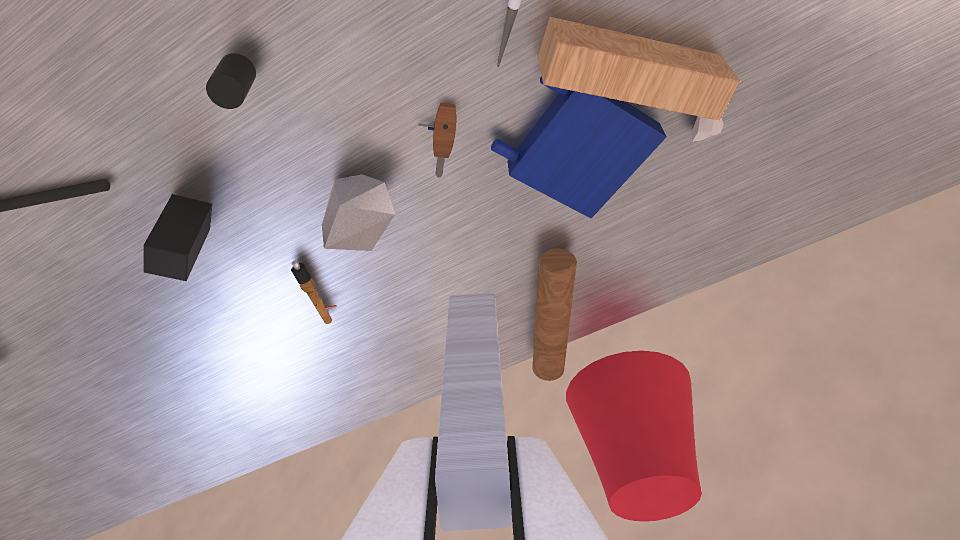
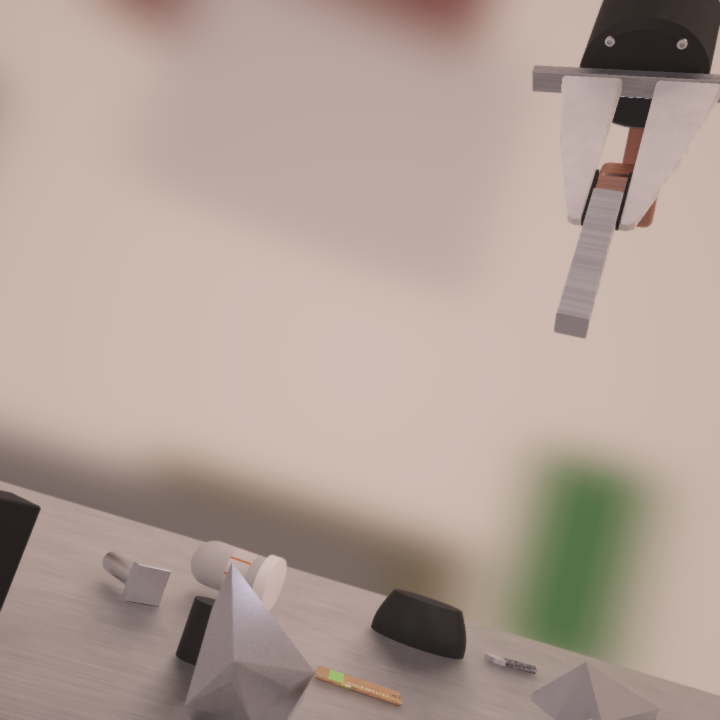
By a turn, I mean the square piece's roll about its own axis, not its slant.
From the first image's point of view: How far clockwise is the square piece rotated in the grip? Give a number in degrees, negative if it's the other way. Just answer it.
-3.5
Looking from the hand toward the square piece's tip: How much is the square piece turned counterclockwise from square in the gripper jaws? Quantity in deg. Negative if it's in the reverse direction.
3.5
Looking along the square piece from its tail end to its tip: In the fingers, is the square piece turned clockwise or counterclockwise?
counterclockwise
